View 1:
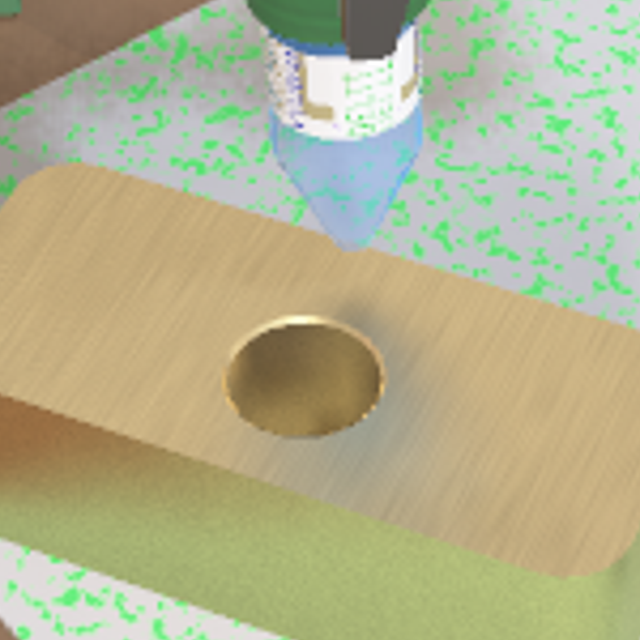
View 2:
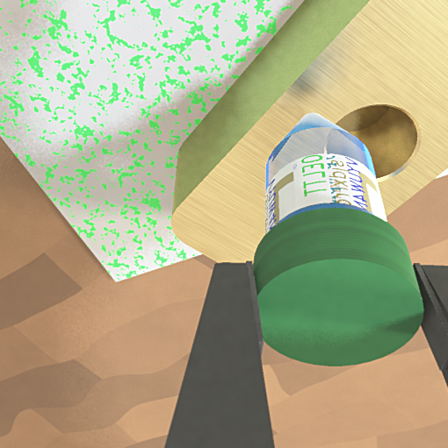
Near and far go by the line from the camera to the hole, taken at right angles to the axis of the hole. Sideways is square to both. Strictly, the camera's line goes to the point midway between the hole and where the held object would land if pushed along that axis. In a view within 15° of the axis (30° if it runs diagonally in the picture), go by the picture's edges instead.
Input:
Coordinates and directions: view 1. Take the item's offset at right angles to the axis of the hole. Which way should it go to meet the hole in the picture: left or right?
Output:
Left
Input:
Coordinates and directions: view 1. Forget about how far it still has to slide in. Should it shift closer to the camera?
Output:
Yes
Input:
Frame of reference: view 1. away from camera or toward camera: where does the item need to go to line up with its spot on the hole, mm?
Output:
toward camera, 20 mm
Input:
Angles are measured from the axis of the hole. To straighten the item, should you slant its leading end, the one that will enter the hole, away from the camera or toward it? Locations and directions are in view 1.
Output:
away
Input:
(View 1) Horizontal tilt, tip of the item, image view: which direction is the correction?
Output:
Left
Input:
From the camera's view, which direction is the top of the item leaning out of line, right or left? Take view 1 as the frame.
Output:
Left
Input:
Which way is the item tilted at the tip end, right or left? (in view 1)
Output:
Right
